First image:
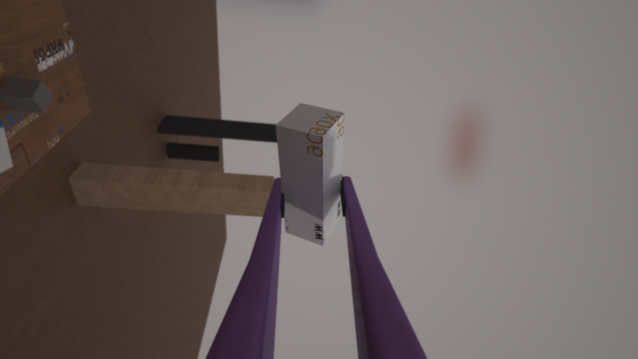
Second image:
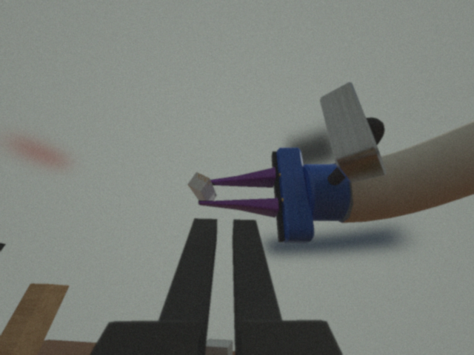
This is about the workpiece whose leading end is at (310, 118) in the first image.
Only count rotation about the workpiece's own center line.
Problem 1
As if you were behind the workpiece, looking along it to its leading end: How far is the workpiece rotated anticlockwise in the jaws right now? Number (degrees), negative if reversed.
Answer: 27
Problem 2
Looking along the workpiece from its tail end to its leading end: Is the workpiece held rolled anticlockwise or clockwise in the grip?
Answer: anticlockwise
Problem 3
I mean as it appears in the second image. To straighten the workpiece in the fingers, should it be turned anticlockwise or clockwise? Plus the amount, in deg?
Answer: anticlockwise, 27 degrees
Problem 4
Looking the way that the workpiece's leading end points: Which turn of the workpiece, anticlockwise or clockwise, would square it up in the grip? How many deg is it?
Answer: clockwise, 27 degrees
